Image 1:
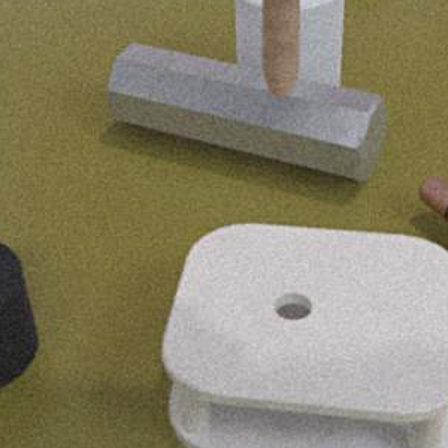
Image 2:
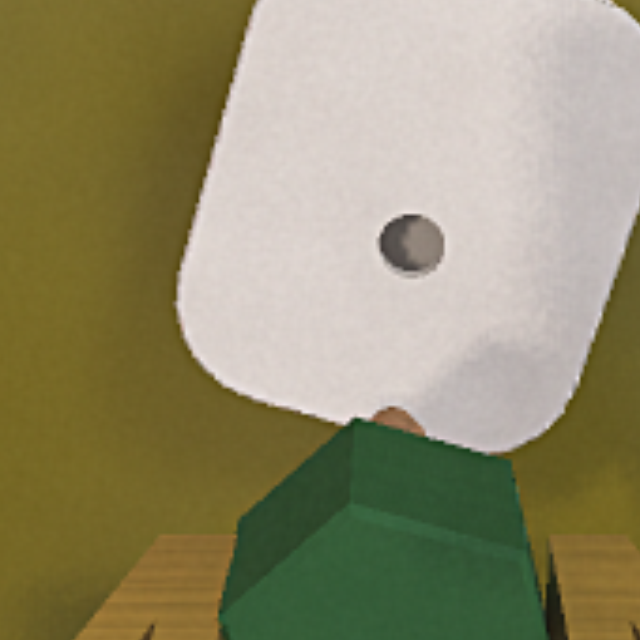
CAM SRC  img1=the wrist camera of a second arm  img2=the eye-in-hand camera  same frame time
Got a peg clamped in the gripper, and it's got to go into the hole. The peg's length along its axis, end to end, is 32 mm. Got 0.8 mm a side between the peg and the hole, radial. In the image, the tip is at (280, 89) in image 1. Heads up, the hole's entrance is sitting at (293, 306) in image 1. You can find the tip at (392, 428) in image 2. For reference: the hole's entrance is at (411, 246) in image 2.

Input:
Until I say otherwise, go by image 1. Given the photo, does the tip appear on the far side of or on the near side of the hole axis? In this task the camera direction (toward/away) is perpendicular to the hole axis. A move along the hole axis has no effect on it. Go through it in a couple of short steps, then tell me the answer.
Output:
Image 1: tip at (280, 89), hole at (293, 306)
Image 2: tip at (392, 428), hole at (411, 246)
Let g be the gap along the axis, d the offset away from image 1's camera, and s the offset to the right in image 1
s ≈ -2.3 mm
In image 1 it looks 29.9 mm out along the axis: 0.72 g + 0.7 d + 0.01 s = 29.9
In image 2 it looks -1.9 mm across the axis (right is positive): -0.97 d + 0.23 s = -1.9
Solving: g = 40.2 mm, d = 1.4 mm
Answer: far side

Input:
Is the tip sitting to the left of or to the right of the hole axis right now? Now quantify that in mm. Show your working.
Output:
Tip at (280, 89), hole at (293, 306)
Gap along the axis ≈ 40.3 mm
Pushed straight in, it lands at (279, 300)
Its miss has a component of 13.7 px left
Scale that way ≈ 6.01 px/mm
Offset = 13.7 / 6.01 = 2.3 mm
Answer: left, 2.3 mm

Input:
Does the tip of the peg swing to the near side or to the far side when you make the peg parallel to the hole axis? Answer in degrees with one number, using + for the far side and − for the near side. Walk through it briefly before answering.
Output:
Tip at (280, 89)
10 mm back along its center line: (280, 23)
If it were straight, that would be at (280, 23)
The difference has a component of 0.0 px to the far side
At about 3.59 px/mm, that's 0.0 / 3.59 = 0.0 mm
Its back end leans asin(0.0 / 10) = 0° that way
Answer: 0
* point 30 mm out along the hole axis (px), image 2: (416, 353)
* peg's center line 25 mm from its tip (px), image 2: (392, 605)
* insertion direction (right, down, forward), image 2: [0.00, -0.24, 0.97]
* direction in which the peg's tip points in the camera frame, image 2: [0.00, -0.24, 0.97]
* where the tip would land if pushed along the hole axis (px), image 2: (392, 265)
